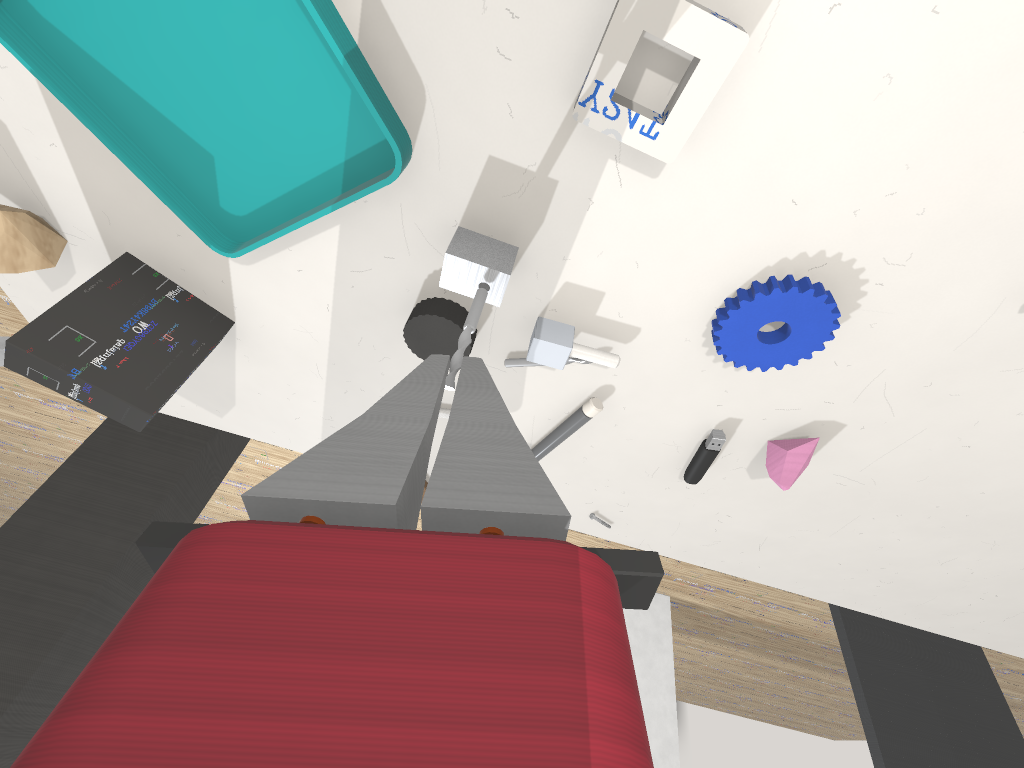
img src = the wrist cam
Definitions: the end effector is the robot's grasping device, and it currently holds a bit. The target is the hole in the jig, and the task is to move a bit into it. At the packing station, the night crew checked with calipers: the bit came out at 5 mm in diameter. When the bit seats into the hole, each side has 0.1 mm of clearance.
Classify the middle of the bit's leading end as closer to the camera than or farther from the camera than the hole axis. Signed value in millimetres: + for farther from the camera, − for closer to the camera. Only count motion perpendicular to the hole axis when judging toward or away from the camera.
0.1
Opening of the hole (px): (484, 287)
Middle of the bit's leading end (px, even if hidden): (482, 291)
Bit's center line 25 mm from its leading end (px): (468, 329)
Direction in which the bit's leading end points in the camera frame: [0.17, -0.74, 0.65]
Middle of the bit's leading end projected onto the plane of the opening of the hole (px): (484, 287)
